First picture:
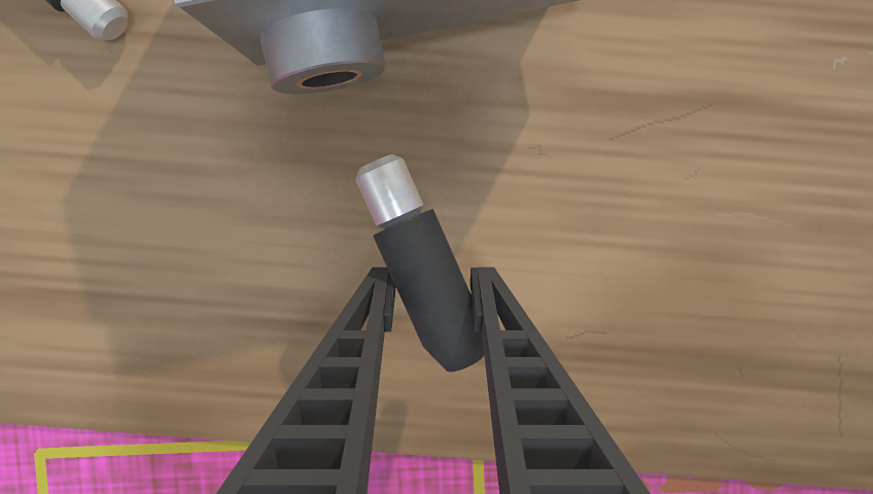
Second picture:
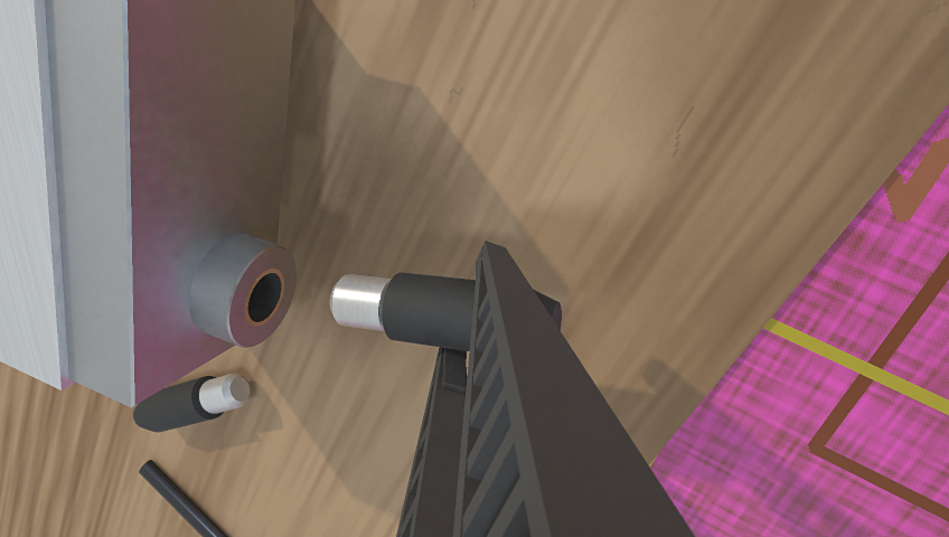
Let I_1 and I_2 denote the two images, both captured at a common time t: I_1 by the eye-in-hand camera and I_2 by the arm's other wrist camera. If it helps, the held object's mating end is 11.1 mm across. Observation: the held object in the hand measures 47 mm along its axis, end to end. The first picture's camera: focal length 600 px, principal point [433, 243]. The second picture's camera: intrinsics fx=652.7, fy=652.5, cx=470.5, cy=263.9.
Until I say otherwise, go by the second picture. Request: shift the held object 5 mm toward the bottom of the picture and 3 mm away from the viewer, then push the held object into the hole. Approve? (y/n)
No. Tilt the held object's tail end 11° toward the bottom of the picture and 6° away from the viewer, pivoting on its tip. Then make that move, and slide it straight in.
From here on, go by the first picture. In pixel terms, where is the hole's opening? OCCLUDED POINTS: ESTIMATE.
[329, 79]
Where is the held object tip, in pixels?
[376, 161]
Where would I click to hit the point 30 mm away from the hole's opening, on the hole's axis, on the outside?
[358, 220]
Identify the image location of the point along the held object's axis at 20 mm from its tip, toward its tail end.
[414, 247]
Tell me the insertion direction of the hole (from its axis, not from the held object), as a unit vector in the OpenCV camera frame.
[-0.19, -0.98, -0.08]
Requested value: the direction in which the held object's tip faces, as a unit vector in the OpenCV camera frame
[-0.40, -0.91, -0.09]
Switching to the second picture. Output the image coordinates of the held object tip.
[339, 299]
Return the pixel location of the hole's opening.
[265, 297]
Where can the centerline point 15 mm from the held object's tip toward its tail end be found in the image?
[402, 306]
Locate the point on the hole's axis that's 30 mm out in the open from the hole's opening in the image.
[381, 341]
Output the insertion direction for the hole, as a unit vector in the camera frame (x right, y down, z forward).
[-0.91, -0.30, 0.28]
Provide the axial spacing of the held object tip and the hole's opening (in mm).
19 mm
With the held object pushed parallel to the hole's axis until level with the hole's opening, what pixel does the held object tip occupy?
[267, 272]
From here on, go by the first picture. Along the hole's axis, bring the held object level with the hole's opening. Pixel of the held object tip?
[358, 74]
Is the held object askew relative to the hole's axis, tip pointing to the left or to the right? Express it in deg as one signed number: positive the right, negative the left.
-13
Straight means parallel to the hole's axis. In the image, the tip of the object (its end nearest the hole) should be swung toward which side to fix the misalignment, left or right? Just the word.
right
